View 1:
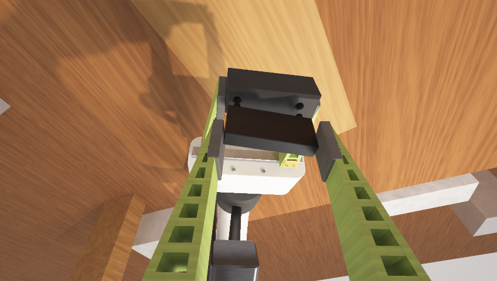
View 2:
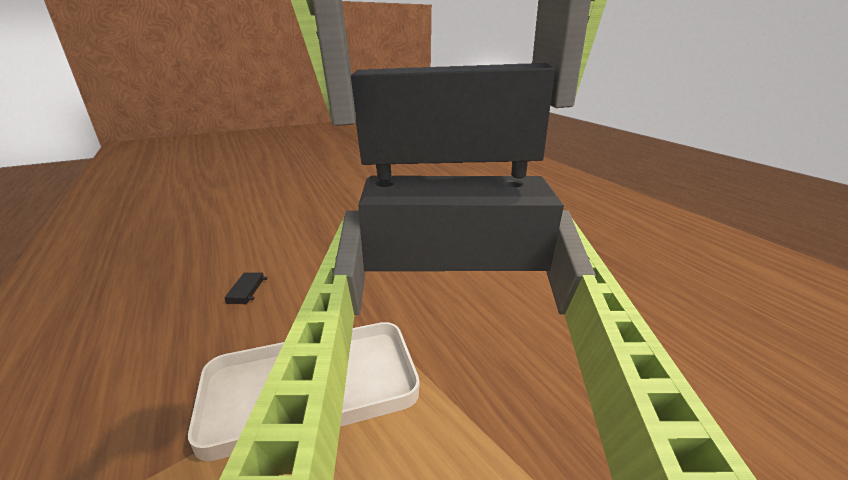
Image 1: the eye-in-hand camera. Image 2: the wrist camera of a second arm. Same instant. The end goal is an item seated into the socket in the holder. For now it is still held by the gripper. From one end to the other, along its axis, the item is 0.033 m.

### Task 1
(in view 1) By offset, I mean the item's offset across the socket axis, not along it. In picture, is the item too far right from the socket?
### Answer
No
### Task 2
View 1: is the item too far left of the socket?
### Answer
yes
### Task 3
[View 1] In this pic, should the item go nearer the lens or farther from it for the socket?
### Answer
Nearer
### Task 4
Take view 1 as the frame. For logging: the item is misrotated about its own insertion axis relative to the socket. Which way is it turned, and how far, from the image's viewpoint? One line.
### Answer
clockwise 3 degrees
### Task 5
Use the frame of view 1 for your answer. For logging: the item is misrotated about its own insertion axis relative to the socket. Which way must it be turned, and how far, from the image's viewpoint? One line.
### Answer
counterclockwise 3 degrees
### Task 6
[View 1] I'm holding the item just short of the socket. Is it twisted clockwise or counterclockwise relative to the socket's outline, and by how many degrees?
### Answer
Clockwise, 3 degrees.
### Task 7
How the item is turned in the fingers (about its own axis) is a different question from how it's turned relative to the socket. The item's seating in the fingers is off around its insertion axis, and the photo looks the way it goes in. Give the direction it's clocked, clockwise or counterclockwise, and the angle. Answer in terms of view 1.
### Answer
clockwise, 11°
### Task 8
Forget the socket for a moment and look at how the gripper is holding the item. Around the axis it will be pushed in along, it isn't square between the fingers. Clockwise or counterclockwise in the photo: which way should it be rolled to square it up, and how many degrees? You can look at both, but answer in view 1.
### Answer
counterclockwise, 11 degrees
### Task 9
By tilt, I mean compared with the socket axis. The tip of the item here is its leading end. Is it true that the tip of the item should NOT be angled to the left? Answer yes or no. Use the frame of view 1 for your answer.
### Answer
no
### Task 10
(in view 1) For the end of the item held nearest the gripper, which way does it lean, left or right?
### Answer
left
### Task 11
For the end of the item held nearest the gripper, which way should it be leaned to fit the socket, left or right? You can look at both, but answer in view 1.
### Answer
right
